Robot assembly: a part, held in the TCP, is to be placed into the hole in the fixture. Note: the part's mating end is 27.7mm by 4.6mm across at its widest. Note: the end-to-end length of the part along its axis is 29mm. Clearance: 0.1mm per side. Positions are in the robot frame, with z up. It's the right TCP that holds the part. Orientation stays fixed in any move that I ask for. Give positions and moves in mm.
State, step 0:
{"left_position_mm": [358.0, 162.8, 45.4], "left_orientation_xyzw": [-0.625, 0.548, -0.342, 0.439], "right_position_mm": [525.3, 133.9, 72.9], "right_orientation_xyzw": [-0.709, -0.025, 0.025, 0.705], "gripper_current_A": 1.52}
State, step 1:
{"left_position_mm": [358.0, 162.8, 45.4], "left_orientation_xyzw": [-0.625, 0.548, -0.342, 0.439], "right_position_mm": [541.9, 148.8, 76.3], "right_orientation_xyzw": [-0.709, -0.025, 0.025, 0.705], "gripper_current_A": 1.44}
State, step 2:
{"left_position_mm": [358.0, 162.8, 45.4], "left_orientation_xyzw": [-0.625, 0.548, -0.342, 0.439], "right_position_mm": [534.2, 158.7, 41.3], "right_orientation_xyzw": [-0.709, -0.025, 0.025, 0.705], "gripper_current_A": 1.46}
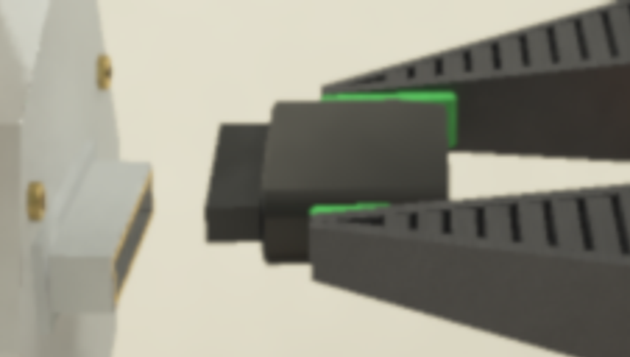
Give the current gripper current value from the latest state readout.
1.46 A
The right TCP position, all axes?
[534.2, 158.7, 41.3]
